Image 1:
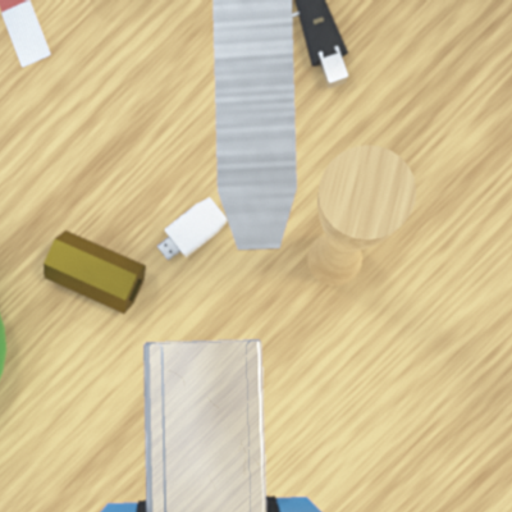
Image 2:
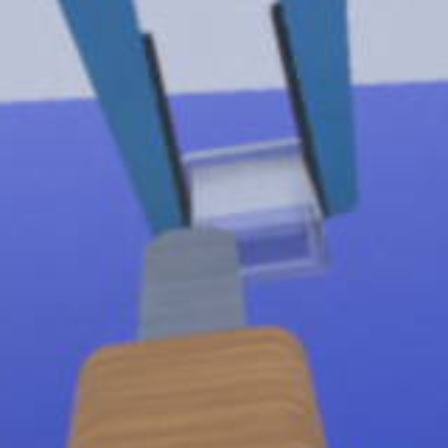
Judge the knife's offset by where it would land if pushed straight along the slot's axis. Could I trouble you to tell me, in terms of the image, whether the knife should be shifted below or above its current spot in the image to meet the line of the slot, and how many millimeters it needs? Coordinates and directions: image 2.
Below, 5.9 mm
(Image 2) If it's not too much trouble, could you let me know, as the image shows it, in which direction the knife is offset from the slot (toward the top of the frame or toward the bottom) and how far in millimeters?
Toward the top of the frame, 5.9 mm
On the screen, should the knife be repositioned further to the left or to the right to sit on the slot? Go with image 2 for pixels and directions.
It should be repositioned further to the right.
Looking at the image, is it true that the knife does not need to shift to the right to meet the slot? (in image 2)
No
